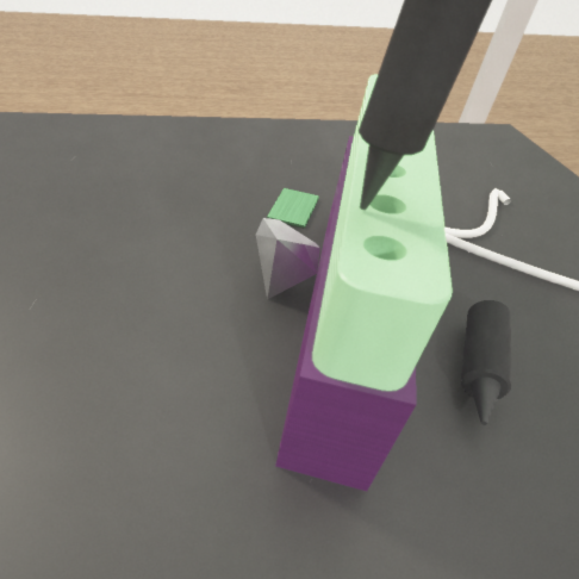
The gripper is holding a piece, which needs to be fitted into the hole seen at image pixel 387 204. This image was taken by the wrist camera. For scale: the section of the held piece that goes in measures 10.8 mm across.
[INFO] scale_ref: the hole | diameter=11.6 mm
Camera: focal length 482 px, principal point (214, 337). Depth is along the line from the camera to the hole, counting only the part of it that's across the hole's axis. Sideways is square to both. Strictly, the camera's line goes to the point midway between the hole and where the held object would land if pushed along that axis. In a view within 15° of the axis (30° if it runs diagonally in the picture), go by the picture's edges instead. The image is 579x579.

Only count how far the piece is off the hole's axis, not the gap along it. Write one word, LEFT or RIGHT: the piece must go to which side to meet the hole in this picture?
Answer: RIGHT
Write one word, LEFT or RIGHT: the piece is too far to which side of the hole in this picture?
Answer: LEFT
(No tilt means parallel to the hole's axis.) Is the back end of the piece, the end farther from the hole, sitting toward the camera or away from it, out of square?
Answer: Away from it
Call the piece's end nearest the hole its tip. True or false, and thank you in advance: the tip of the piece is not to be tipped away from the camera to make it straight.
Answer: False
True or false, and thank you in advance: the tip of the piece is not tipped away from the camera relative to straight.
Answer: True
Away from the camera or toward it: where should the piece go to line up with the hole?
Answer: Away from it
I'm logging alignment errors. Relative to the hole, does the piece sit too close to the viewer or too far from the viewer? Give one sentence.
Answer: It sits too close to the viewer.
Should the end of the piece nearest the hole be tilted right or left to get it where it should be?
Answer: right
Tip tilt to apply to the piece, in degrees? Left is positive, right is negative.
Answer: -5°
